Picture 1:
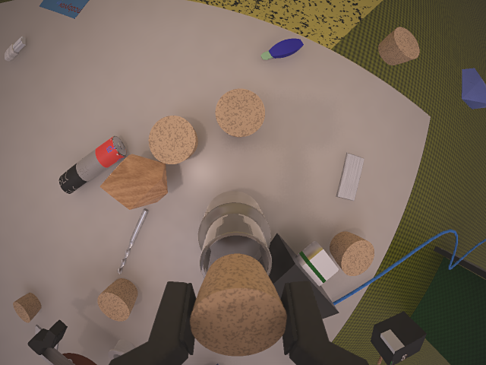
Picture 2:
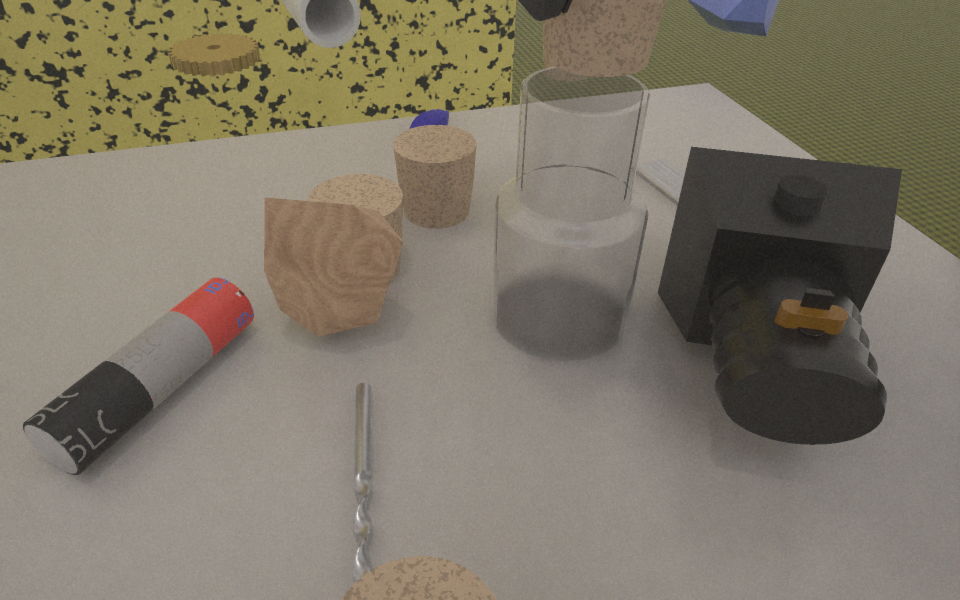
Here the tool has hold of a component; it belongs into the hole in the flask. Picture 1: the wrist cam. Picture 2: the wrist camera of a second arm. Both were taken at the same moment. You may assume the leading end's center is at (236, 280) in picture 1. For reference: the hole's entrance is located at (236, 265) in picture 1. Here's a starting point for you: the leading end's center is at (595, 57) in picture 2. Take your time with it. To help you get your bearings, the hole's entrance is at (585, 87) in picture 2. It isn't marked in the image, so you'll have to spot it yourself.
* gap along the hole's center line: 8.8 mm
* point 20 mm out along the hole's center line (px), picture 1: (237, 289)
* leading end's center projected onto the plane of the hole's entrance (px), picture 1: (235, 270)
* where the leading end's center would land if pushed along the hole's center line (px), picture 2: (591, 91)

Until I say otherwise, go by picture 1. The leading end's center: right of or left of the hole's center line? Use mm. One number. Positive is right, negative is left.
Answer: -0.2
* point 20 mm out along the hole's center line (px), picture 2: (594, 7)
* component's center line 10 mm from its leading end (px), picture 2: (600, 15)

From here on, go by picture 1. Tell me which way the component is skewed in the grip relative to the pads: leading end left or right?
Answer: left

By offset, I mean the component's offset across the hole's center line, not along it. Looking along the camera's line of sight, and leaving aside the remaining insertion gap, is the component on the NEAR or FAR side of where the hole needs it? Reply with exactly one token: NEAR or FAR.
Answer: FAR

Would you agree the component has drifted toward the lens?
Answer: No
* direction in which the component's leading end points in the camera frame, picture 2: [-0.02, 0.77, 0.63]
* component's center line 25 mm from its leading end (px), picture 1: (238, 317)

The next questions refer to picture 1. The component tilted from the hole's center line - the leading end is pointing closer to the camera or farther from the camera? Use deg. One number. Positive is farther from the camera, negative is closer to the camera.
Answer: 0.0
